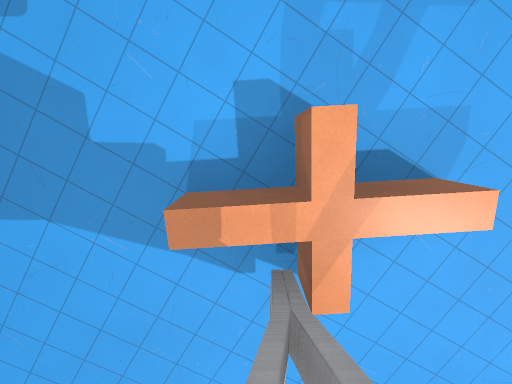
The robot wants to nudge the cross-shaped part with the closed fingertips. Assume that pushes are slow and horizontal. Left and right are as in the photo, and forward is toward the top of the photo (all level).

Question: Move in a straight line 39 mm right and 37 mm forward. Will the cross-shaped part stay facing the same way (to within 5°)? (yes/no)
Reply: no
